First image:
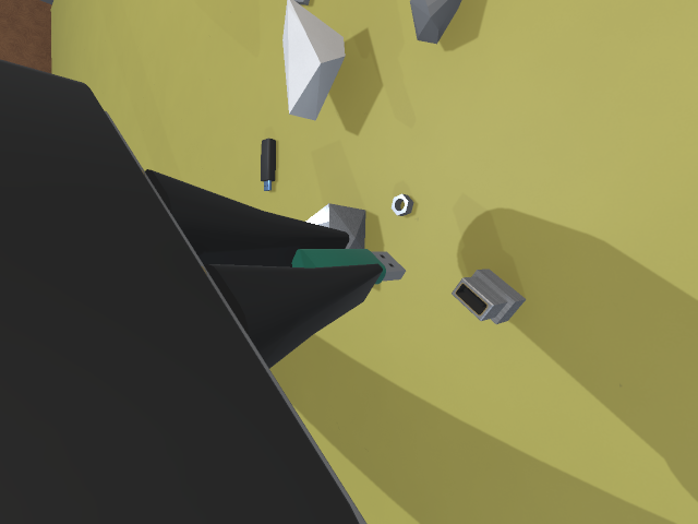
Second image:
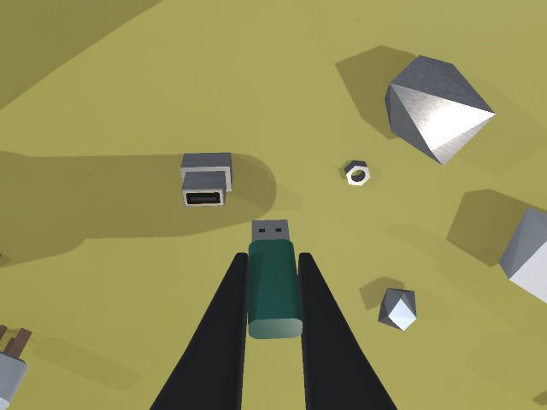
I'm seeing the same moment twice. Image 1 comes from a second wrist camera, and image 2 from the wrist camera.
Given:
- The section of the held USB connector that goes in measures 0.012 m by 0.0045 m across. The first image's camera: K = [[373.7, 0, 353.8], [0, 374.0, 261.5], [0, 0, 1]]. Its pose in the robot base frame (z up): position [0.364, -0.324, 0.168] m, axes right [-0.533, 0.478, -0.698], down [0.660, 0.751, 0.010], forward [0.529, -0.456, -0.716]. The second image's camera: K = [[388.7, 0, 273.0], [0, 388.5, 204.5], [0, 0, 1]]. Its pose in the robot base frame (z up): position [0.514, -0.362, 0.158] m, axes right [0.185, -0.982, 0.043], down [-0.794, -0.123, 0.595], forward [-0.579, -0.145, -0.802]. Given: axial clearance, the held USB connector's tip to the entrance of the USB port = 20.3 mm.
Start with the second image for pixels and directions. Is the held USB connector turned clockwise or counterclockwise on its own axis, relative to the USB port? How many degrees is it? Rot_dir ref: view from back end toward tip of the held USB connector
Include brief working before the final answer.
Across its tip, its midline runs from (251, 225) to (287, 224)
Matched to the USB port, that would run from (251, 225) to (287, 224)
So it's rolled about 0°
So: 0°
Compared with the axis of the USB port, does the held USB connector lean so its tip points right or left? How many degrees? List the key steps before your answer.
Tip at (269, 224)
30 mm back along its center line: (273, 292)
If it were straight, that would be at (273, 293)
The difference has a component of 0.1 px left
At about 3.6 px/mm, that's 0.1 / 3.6 = 0.0 mm
Its back end leans asin(0.0 / 30) = 0° that way
So: 0°
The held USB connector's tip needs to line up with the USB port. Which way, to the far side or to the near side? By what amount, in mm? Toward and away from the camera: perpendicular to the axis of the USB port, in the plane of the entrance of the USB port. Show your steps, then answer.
The second image: tip at (269, 224), USB port at (203, 198)
The first image: tip at (393, 265), USB port at (471, 299)
Let g be the gap along the axis, d the offset away from the second image's camera, and s the offset to the right in the second image
s ≈ 24.2 mm
In the second image it looks 5.1 mm out along the axis: 0.59 g + 0.8 d - 0.11 s = 5.1
In the first image it looks 25.0 mm out along the axis: 0.46 g - 0.74 d + 0.48 s = 25.0
Solving: g = 20.4 mm, d = -5.4 mm
So: far side, 5.4 mm
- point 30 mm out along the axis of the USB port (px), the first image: (426, 306)
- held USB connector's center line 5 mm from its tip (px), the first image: (385, 265)
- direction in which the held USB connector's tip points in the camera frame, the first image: [0.71, -0.02, 0.71]
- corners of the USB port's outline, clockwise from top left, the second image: (185, 193), (219, 192), (220, 203), (187, 204)
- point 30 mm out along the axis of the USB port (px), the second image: (193, 252)
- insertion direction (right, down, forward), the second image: [-0.04, -0.60, 0.80]
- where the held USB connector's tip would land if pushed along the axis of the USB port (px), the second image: (267, 190)
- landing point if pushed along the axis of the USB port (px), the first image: (423, 264)
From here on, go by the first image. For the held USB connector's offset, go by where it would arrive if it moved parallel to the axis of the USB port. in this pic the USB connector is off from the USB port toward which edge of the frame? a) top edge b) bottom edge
a
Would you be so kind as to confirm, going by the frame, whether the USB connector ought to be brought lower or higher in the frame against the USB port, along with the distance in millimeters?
Lower, 15.4 mm
